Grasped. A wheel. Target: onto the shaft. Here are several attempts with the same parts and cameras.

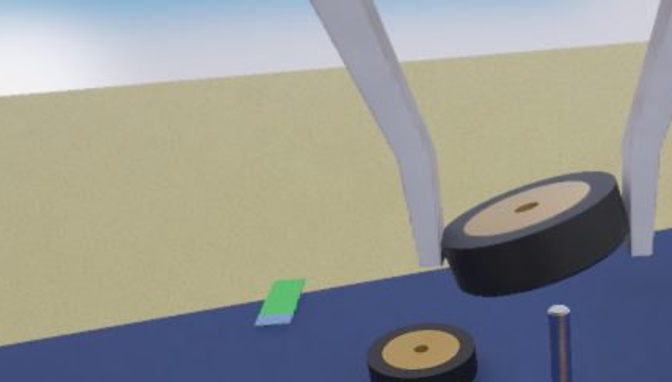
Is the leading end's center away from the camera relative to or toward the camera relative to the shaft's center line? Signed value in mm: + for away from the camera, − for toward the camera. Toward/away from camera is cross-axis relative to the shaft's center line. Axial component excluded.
-1.7
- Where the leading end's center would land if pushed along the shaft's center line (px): (546, 312)
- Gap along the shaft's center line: 15.6 mm

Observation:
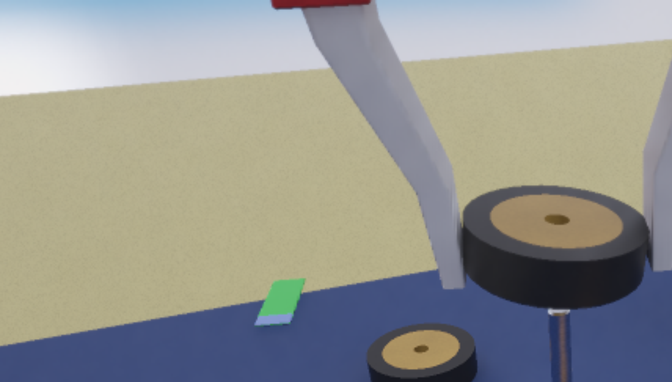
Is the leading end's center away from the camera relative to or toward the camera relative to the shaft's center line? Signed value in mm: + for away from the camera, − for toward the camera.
-1.9
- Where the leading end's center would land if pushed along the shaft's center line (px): (556, 312)
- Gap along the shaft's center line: 12.6 mm
